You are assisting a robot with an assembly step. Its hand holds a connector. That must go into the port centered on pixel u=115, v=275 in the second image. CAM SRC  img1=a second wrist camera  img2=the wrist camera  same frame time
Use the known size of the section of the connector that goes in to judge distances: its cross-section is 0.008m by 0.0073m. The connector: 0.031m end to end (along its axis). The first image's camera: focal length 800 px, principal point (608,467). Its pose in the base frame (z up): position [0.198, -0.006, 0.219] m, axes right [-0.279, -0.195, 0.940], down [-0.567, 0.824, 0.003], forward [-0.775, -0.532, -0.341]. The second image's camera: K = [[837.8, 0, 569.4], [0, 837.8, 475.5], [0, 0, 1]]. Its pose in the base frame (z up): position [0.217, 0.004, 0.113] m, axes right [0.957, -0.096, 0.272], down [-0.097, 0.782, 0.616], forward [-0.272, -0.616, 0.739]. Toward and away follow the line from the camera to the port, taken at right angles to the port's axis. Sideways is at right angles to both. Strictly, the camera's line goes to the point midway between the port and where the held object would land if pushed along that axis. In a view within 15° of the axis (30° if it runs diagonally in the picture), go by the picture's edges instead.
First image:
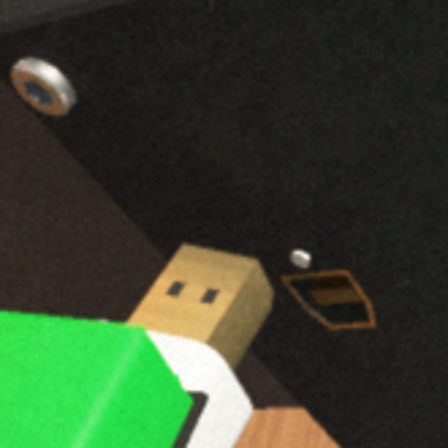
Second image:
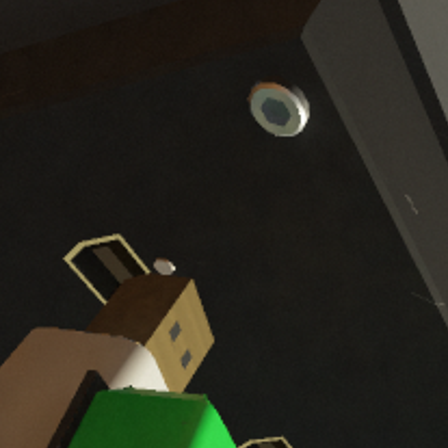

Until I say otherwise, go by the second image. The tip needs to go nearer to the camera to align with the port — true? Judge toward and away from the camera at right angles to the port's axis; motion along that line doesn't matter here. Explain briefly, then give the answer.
The second image: tip at (170,304), port at (115,275)
The first image: tip at (235,276), port at (333,301)
Let g be the gap along the axis, d the offset away from the second image's camera, and s the offset to the right in the second image
s ≈ 5.8 mm
In the second image it looks -0.3 mm out along the axis: 0.76 g + 0.65 d - 0.02 s = -0.3
In the first image it looks -9.4 mm across the axis (right is positive): 0.99 d + 0.14 s = -9.4
Solving: g = 8.6 mm, d = -10.3 mm
Final answer: no
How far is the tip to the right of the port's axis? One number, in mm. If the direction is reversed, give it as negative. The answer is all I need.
5.8
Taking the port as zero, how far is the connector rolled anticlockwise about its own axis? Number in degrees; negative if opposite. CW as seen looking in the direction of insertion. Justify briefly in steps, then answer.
Across its tip, its midline runs from (135,300) to (204,309)
Matched to the port, that would run from (141,309) to (199,299)
So it's rolled about 19° clockwise
Final answer: -19
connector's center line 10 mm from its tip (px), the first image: (186,351)
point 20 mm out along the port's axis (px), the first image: (262,436)
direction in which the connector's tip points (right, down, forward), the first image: [0.24, -0.83, 0.50]
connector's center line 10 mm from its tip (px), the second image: (123,370)
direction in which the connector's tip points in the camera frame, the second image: [0.13, -0.75, 0.65]
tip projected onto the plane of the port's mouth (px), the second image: (200,253)
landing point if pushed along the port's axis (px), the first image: (269,221)
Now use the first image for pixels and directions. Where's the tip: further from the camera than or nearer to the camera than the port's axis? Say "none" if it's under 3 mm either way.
nearer
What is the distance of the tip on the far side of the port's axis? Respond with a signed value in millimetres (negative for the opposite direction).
-6.6
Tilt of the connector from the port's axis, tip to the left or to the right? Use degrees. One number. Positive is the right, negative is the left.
1
